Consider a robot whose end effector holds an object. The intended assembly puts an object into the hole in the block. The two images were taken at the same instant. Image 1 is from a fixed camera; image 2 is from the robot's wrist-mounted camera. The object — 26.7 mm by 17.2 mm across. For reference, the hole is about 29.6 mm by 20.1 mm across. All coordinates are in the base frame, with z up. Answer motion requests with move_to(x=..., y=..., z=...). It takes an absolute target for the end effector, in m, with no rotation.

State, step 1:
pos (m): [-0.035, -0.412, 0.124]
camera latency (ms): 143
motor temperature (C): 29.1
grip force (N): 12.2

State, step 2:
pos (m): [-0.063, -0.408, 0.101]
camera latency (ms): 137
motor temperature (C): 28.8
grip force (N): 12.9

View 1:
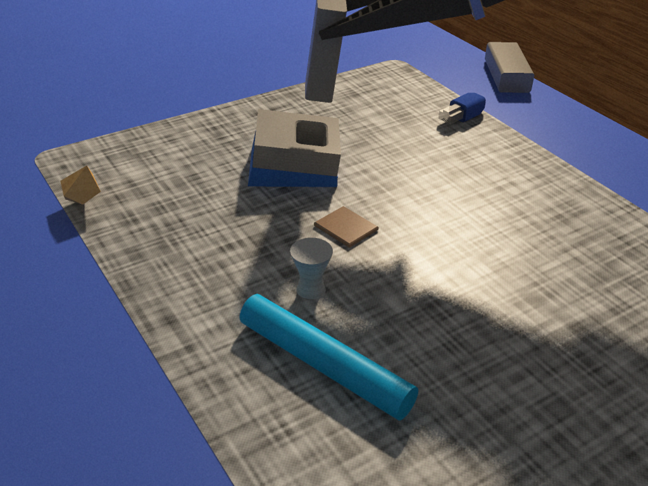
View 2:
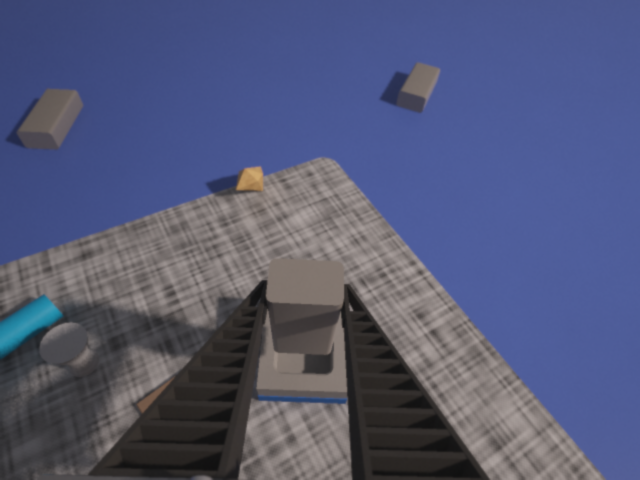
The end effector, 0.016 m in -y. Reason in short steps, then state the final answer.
Now at [-0.063, -0.408, 0.101]
Move by [0.000, -0.016, 0.000]
x: -0.063 + 0.000 = -0.063
y: -0.408 - 0.016 = -0.424
z: 0.101 + 0.000 = 0.101
Answer: move_to(x=-0.063, y=-0.424, z=0.101)
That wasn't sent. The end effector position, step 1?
[-0.035, -0.412, 0.124]
